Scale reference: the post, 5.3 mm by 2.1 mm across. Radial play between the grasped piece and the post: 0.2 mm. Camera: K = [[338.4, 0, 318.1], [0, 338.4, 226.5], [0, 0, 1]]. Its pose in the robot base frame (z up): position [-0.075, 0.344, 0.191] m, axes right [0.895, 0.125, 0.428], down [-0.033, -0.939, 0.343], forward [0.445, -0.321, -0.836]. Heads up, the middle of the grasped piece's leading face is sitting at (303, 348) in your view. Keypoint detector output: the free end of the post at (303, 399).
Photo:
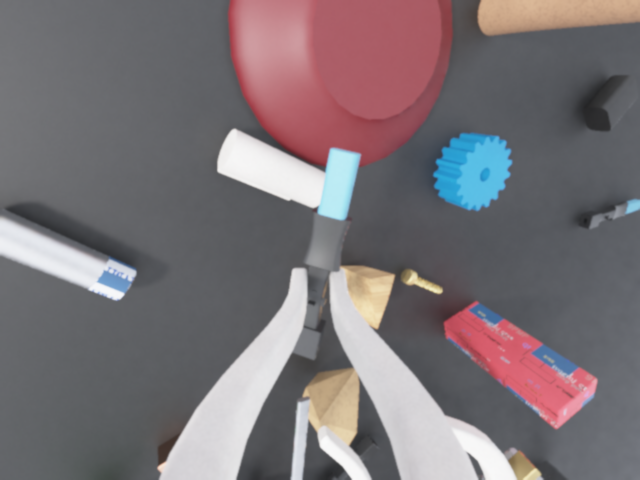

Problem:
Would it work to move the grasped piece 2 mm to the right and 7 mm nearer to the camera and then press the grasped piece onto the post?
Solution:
No. Tilt the grasped piece's back end 6.0° to the left, pivoting on its leading end. Twist it 41.0° anticlockwise, as seen from its back end. Then make that move, and push it straight on.
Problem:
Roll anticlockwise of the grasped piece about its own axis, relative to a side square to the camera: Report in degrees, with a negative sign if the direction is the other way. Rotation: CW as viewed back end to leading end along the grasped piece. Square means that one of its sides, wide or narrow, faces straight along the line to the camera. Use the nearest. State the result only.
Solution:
-9.7
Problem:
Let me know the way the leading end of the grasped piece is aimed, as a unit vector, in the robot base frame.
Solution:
[-0.05, -1.00, -0.04]
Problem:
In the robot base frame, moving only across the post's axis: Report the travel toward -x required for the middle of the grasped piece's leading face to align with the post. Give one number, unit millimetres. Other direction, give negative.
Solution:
1
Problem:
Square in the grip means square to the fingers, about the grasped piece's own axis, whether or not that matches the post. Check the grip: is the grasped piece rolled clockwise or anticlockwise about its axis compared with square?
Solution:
clockwise
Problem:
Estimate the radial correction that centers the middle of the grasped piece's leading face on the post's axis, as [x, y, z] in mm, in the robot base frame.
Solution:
[-1.4, -0.1, 7.3]
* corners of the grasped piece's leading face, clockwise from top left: (293, 337), (320, 347), (314, 360), (285, 350)
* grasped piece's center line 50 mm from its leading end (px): (327, 235)
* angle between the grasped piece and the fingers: 90.9°
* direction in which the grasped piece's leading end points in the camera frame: [-0.19, 0.93, 0.33]
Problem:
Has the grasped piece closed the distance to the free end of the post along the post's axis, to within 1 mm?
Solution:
no
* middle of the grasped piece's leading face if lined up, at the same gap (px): (307, 361)
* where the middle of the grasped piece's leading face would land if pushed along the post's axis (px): (300, 385)
